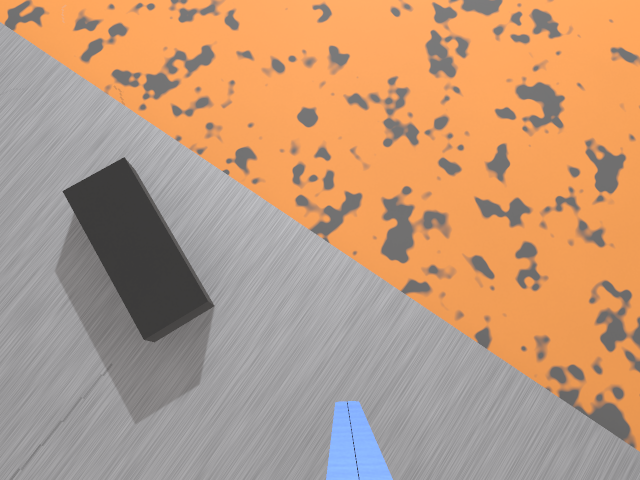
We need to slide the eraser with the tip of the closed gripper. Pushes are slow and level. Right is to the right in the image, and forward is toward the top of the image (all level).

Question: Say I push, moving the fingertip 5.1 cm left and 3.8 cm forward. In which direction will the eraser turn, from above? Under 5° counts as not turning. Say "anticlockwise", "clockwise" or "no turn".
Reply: no turn

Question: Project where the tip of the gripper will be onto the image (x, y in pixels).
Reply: (175, 277)

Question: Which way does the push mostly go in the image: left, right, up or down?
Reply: left
